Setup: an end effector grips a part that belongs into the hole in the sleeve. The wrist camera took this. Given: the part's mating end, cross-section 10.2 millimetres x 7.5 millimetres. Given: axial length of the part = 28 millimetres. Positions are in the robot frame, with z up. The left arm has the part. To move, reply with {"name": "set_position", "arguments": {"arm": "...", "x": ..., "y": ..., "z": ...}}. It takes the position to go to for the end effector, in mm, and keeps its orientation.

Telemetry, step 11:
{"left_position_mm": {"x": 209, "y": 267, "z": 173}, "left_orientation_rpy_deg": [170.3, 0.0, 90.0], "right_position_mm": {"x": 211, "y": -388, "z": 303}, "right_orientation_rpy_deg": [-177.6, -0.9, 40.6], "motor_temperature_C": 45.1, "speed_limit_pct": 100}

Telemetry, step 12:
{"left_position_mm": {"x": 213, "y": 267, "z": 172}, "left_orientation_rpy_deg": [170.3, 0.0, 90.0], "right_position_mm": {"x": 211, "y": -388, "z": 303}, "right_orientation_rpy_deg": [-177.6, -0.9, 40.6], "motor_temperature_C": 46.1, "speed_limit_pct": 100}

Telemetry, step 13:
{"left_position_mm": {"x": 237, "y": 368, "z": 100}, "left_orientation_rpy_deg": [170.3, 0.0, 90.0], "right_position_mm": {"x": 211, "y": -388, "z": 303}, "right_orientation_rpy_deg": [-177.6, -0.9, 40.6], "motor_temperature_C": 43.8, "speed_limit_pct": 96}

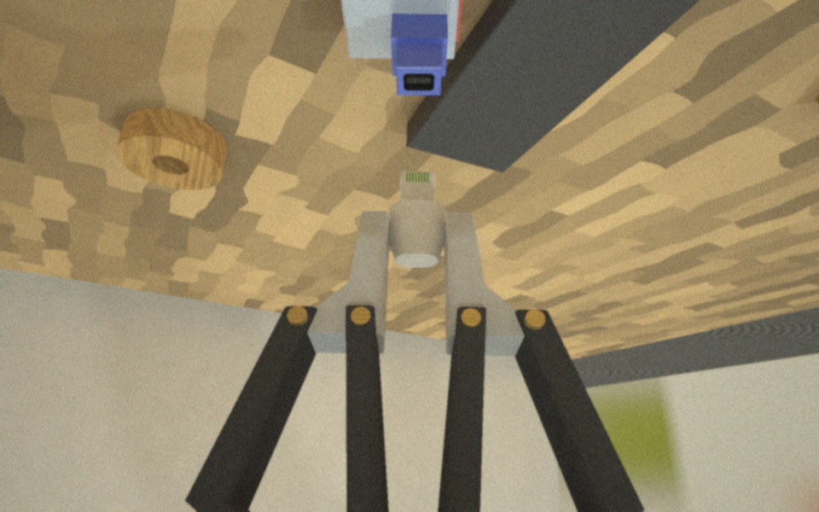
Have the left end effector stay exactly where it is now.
{"name": "set_position", "arguments": {"arm": "left", "x": 237, "y": 368, "z": 100}}
